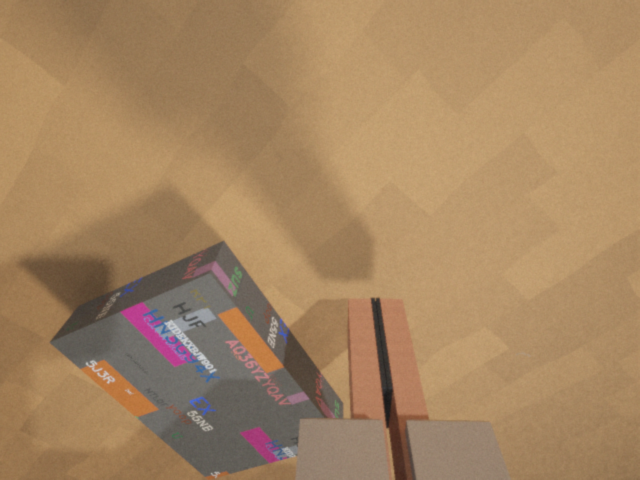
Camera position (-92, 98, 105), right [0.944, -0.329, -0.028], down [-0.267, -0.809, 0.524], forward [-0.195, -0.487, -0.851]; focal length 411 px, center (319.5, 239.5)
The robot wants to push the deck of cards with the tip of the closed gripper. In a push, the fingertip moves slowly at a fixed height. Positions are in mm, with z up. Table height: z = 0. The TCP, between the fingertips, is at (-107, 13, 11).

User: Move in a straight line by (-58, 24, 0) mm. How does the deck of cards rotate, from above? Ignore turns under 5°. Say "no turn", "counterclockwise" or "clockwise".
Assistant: counterclockwise

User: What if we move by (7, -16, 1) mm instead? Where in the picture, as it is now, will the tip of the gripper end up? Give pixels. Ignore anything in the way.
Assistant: (408, 349)

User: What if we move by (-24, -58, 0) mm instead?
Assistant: (352, 440)

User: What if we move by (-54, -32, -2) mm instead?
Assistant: (254, 406)
